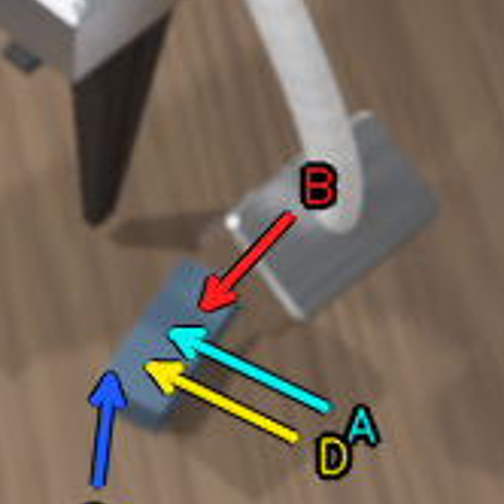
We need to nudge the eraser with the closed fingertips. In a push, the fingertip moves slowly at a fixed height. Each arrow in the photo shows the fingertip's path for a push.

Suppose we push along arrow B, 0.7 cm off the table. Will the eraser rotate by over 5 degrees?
No.
